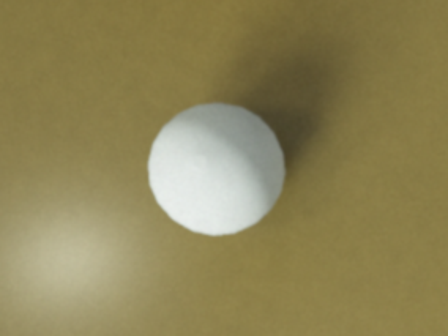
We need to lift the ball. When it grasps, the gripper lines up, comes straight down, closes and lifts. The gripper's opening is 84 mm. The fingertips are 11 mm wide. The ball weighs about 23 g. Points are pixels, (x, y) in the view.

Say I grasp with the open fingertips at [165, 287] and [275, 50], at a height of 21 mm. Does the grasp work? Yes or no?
Yes
